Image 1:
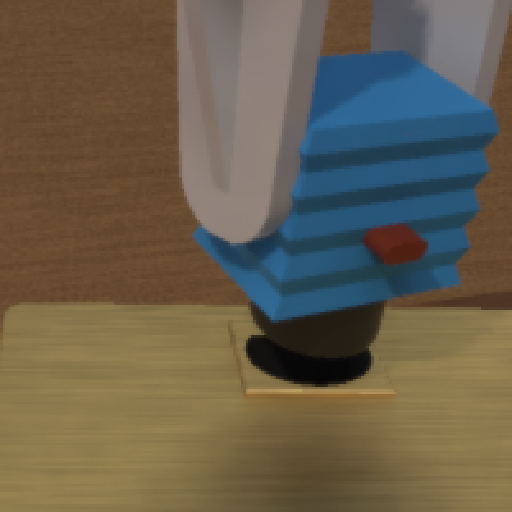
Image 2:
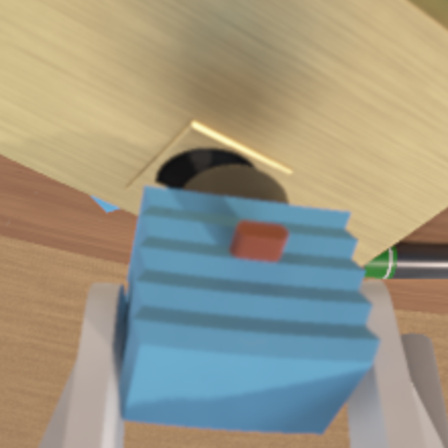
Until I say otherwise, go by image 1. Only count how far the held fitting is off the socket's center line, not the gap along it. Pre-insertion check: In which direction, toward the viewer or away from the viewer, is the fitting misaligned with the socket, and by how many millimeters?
Toward the viewer, 7 mm
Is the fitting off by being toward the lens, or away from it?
Toward the lens, 7 mm.
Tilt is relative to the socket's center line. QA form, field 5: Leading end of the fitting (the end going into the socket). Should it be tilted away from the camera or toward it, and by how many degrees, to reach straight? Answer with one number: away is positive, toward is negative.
-5°
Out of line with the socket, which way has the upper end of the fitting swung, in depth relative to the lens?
Toward the lens
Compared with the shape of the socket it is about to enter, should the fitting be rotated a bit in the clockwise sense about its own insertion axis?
Yes
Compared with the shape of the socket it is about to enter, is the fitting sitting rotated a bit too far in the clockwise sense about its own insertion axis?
No
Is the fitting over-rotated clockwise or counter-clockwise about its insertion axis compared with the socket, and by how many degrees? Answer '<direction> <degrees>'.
counter-clockwise 25
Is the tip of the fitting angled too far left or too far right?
Too far left
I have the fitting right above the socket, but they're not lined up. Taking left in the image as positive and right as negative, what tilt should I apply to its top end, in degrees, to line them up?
5°
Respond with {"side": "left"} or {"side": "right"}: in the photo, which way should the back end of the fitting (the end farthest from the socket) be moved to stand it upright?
{"side": "left"}
